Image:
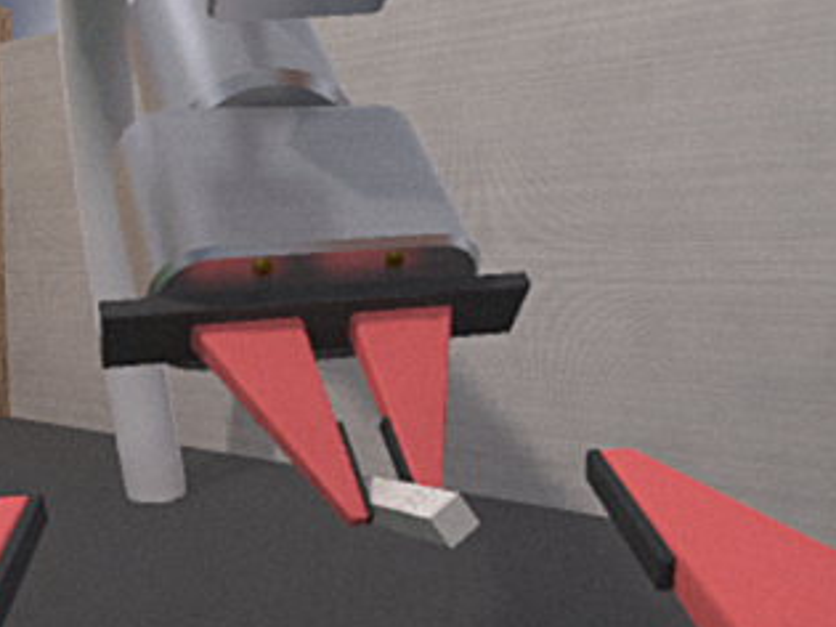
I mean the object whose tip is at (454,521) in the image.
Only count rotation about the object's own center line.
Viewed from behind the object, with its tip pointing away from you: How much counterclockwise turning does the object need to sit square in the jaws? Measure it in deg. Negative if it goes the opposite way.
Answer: 32
